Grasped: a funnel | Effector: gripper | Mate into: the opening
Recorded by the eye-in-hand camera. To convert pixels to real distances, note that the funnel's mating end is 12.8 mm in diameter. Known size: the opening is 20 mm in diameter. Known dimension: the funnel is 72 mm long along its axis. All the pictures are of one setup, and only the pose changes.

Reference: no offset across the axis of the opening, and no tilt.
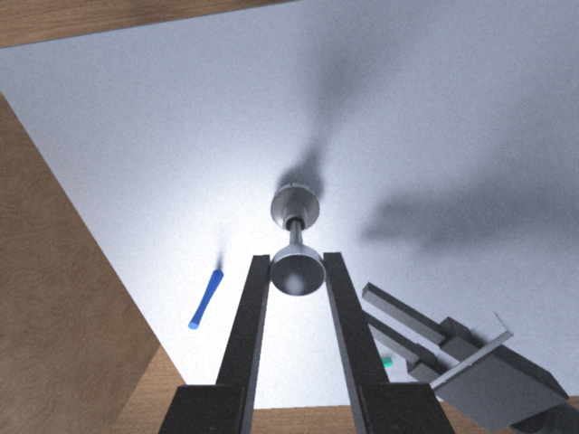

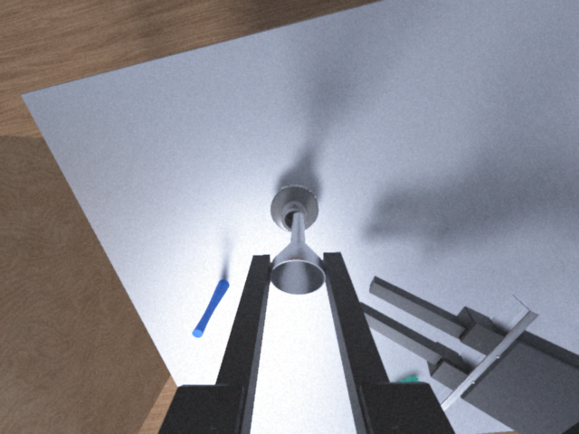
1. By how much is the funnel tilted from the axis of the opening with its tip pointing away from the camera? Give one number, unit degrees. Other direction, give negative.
-18
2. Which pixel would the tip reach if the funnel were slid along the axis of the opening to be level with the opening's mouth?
x=298, y=214
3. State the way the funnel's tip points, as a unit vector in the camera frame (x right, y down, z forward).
[0.05, -0.59, 0.81]

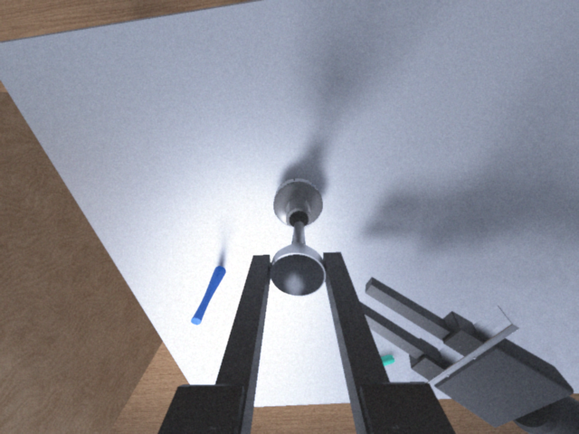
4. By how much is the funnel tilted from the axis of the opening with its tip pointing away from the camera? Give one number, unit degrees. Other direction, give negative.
0
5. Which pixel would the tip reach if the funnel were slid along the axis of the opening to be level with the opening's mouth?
x=299, y=224
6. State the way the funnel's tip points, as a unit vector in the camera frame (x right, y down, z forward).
[0.06, -0.43, 0.90]

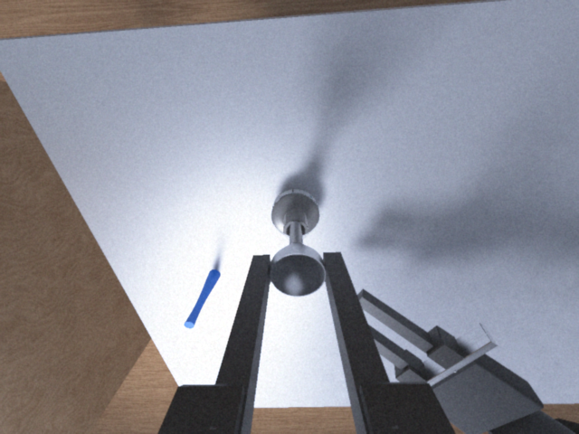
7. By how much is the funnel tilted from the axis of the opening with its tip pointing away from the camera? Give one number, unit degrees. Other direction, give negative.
0
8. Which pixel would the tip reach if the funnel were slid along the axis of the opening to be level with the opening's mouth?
x=295, y=224
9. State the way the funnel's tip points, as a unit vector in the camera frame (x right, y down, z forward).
[0.01, -0.43, 0.90]

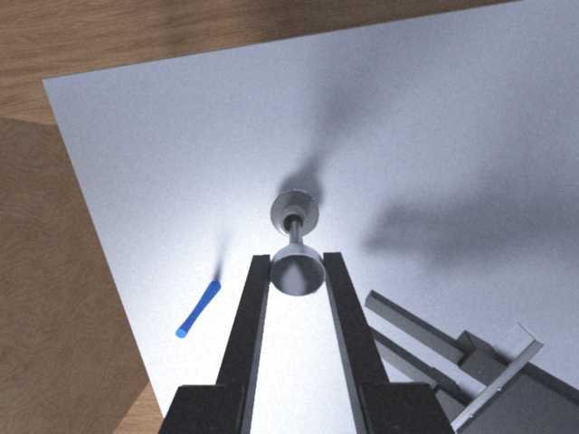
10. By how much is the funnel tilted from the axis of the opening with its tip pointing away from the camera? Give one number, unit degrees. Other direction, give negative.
-11
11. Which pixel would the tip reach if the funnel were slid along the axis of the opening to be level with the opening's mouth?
x=295, y=225
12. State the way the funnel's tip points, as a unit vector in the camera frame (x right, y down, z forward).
[0.01, -0.43, 0.90]

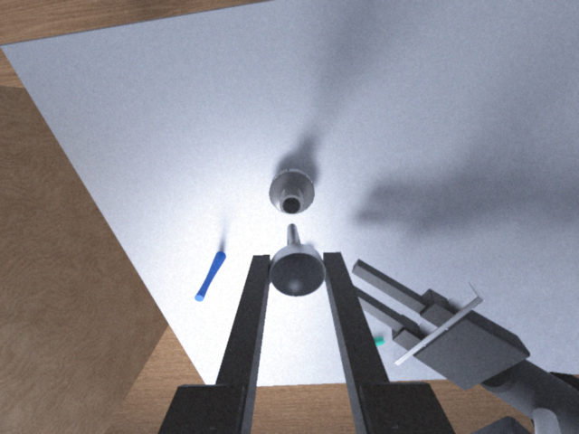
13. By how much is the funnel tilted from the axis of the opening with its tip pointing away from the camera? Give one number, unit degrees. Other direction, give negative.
4
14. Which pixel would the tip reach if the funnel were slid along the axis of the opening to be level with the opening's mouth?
x=292, y=215
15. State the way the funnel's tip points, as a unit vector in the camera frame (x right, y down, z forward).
[-0.04, -0.39, 0.92]

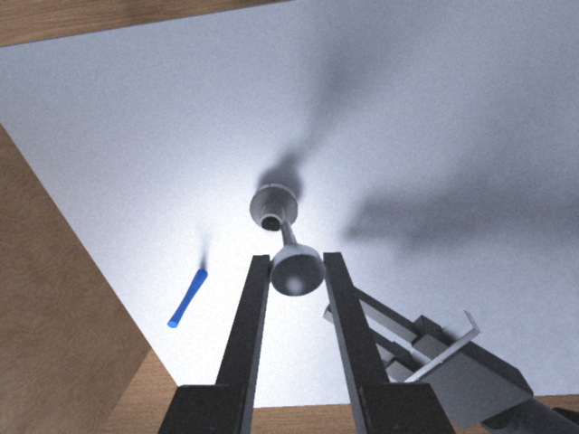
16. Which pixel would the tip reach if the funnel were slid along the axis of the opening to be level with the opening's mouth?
x=285, y=224
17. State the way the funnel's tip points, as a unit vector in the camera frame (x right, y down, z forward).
[-0.14, -0.43, 0.89]

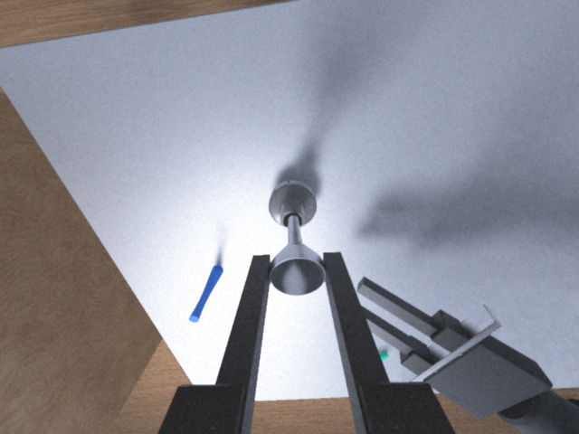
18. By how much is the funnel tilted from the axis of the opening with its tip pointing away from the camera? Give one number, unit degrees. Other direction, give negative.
-6
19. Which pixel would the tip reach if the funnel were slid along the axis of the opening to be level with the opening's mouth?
x=293, y=216
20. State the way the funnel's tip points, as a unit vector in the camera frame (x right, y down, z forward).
[-0.02, -0.53, 0.85]
